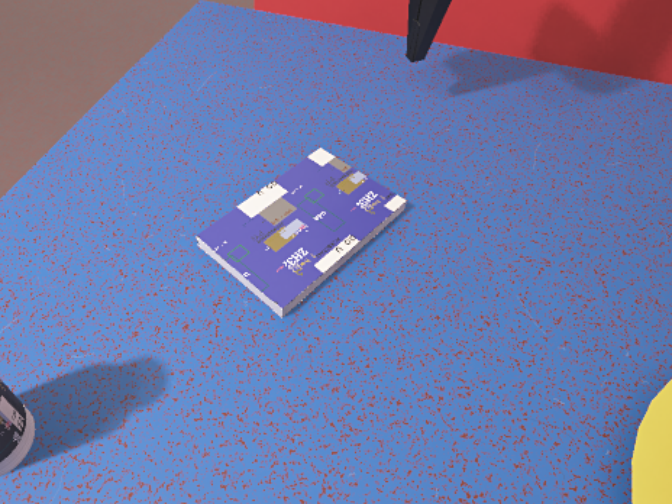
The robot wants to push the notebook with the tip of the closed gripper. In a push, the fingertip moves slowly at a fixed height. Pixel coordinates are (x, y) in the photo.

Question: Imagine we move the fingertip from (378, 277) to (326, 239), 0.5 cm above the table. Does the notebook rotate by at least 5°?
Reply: No
